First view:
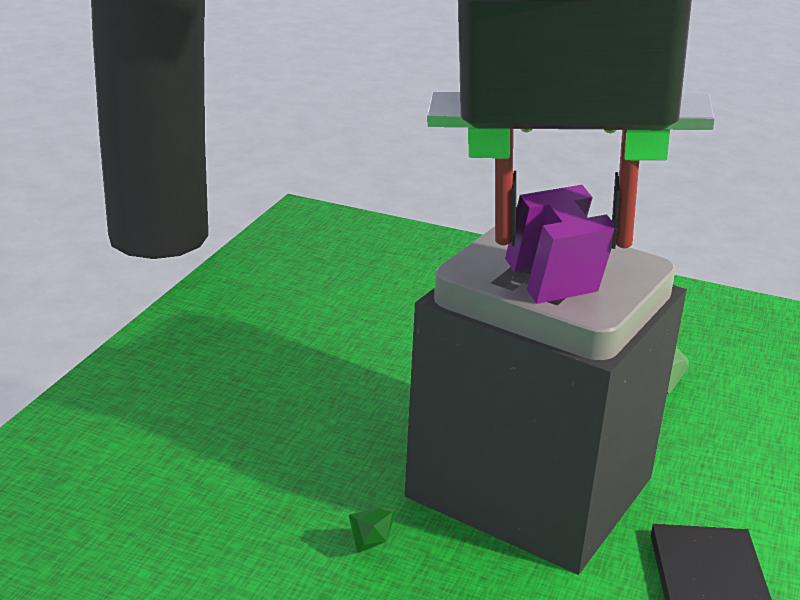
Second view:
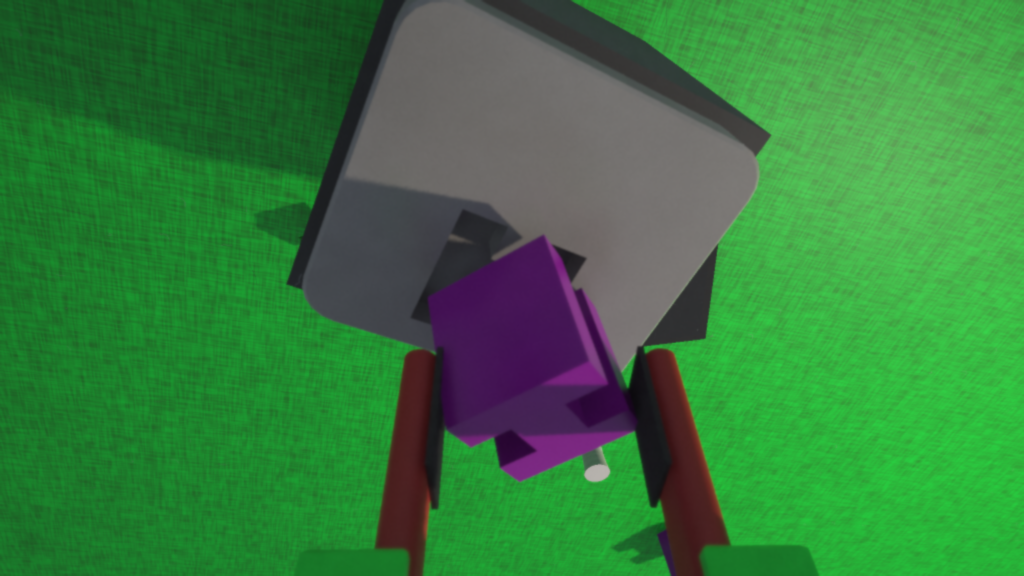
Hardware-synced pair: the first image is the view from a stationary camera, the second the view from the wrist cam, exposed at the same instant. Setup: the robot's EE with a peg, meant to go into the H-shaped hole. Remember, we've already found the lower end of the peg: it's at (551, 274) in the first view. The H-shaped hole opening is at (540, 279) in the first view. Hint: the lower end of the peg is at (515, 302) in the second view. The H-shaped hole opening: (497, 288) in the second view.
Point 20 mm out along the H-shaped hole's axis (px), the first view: (544, 242)
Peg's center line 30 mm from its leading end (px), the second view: (541, 397)
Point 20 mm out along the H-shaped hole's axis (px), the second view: (503, 335)
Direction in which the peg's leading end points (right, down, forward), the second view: [-0.19, -0.70, 0.69]
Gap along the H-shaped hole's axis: 4.2 mm
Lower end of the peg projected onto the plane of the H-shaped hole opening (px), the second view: (514, 293)
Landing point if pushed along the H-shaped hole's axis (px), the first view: (550, 282)
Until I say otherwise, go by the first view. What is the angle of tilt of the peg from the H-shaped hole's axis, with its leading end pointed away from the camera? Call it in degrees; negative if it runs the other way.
11.6
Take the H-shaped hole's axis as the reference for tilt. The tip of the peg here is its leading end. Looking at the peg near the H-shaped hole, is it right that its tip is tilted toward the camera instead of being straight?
No
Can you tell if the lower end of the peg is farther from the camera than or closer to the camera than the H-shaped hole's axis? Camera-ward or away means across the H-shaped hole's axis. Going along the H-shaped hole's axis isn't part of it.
Closer
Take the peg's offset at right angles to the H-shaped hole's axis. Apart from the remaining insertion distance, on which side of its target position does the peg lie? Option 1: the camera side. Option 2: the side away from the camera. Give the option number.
1
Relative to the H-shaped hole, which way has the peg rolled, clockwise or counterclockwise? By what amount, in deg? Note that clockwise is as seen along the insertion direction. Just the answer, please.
Clockwise, 33.6°
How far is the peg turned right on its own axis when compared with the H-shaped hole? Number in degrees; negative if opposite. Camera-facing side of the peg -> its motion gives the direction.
-33.6
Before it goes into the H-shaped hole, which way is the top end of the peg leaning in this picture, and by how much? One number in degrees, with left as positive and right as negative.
-6.3°
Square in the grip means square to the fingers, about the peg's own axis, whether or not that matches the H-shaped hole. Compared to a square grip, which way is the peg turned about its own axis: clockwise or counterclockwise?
Counterclockwise
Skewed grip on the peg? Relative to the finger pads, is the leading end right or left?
Left
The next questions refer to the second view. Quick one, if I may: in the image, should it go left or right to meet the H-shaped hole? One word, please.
left
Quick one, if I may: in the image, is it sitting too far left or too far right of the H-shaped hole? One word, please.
right
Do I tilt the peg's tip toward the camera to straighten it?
No.
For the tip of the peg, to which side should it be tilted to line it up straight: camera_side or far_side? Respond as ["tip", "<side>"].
["tip", "far_side"]
